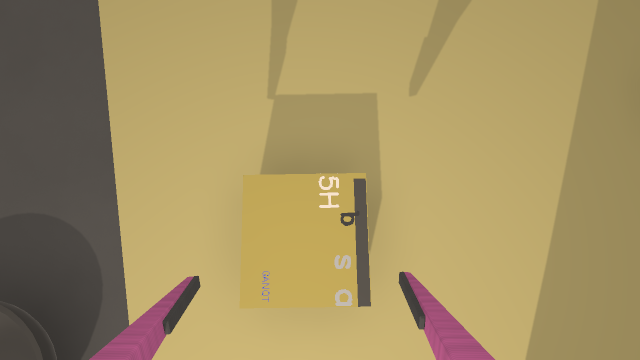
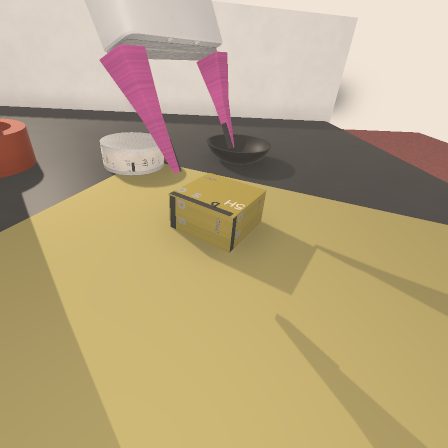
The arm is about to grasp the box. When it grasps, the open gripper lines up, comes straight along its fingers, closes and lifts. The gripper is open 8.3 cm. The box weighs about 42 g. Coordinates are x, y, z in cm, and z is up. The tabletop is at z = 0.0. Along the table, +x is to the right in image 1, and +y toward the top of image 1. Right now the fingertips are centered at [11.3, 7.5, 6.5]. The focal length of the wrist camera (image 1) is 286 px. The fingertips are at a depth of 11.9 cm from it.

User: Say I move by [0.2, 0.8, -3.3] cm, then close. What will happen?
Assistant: It's held firmly, and lifts cleanly.
